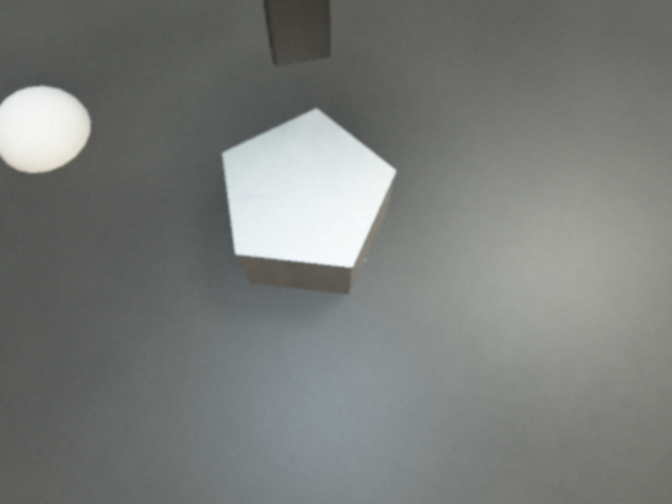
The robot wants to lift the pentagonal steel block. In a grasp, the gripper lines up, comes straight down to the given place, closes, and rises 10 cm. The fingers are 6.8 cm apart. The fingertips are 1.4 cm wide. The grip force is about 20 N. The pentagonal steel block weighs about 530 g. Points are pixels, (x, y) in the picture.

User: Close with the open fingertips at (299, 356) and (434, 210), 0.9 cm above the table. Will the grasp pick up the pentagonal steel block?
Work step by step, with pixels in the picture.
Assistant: Way in: clear.
The fingers overlap it by 2.3 cm from their tips.
They meet a corner or a slope.
That's too steep for friction to hold.
Answer: No
